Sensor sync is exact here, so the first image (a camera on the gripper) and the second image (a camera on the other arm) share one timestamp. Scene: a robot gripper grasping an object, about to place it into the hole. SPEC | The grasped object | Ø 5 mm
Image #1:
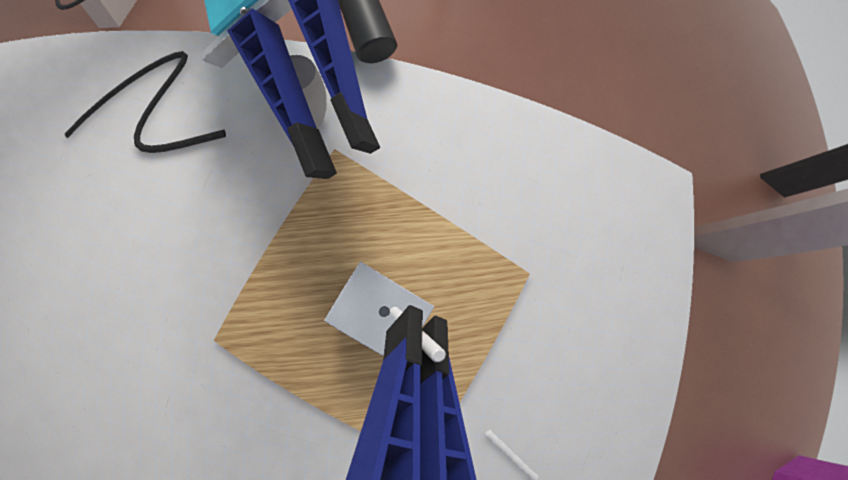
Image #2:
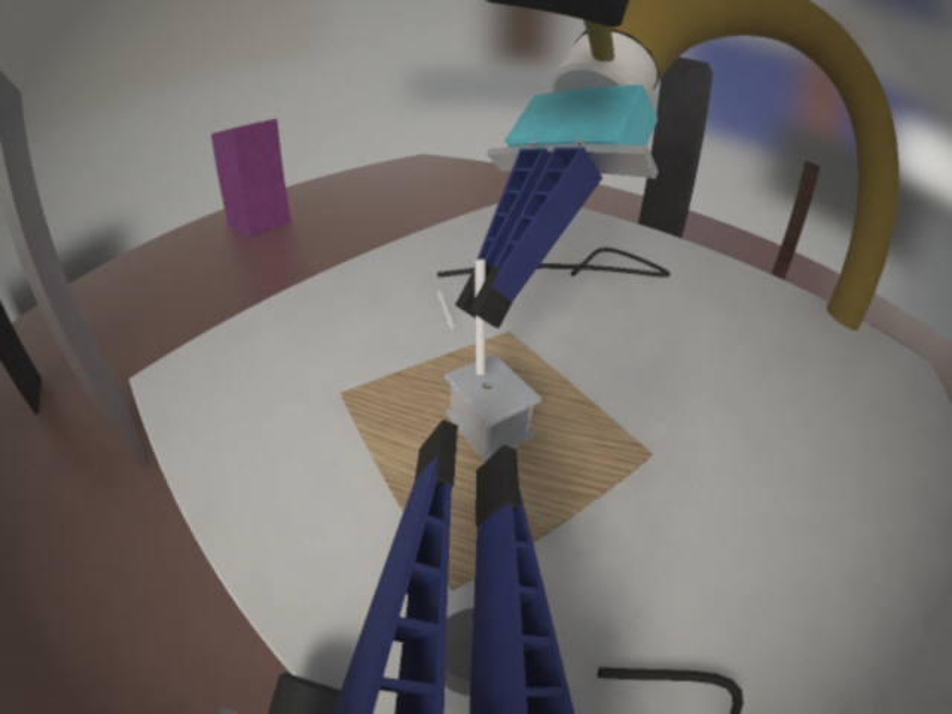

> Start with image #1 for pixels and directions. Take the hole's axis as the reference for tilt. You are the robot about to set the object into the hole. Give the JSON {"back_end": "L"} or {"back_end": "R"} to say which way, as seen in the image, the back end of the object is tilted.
{"back_end": "R"}
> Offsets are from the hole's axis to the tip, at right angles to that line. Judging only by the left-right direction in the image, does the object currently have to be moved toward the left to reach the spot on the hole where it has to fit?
Yes
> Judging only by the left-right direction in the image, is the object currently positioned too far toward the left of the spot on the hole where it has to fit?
No
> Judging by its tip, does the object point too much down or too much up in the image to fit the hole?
up
